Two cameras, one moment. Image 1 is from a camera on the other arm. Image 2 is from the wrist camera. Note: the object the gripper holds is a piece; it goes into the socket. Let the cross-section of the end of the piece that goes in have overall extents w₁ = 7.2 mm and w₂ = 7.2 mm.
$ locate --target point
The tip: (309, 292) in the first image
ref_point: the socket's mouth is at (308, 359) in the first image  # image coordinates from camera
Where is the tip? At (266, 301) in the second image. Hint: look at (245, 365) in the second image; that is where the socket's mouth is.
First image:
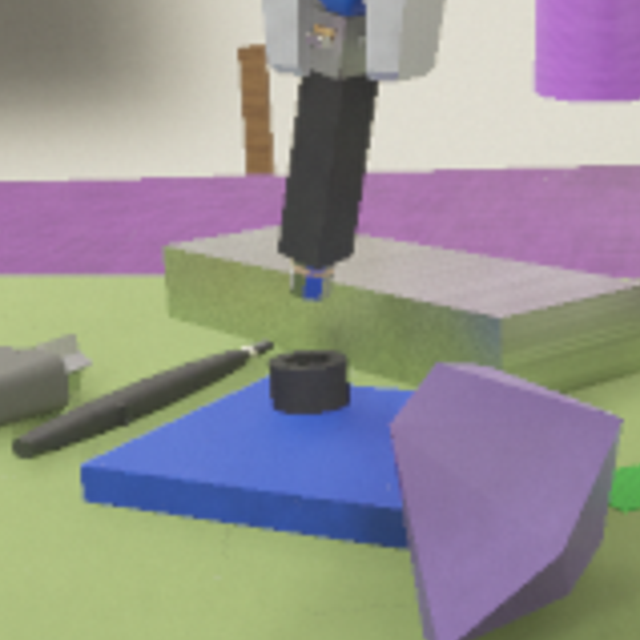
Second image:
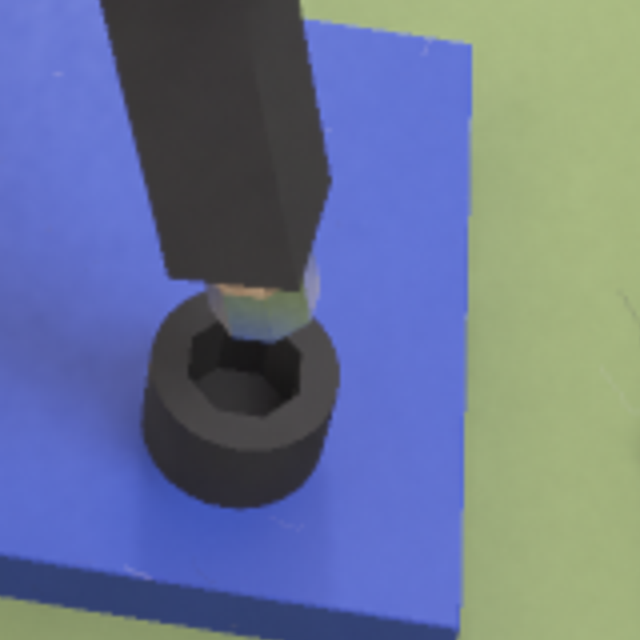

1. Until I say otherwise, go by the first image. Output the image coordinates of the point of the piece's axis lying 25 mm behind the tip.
(328, 159)
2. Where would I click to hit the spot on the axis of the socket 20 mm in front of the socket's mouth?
(301, 248)
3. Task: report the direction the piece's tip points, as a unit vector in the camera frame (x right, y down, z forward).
[-0.14, 0.88, 0.45]
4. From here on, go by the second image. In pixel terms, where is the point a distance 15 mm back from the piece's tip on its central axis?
(233, 147)
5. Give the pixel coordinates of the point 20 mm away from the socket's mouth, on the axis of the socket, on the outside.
(280, 200)
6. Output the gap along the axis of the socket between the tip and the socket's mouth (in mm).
11.7
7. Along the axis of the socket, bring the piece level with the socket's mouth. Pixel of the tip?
(246, 394)
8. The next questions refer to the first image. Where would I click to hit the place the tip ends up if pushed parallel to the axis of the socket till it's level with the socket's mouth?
(313, 355)
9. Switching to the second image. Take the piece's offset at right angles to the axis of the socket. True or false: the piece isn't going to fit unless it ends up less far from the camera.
False
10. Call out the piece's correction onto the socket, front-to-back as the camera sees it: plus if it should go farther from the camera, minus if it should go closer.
+2.4 mm
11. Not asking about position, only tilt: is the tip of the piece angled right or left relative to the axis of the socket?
Right
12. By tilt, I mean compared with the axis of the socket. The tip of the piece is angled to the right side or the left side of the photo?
It is angled to the right side.
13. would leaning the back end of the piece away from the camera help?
no
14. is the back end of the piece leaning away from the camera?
yes
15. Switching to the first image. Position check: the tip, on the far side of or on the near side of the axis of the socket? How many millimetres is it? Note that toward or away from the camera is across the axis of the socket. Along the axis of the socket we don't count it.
2.2 mm to the far side
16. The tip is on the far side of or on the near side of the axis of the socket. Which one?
Far side
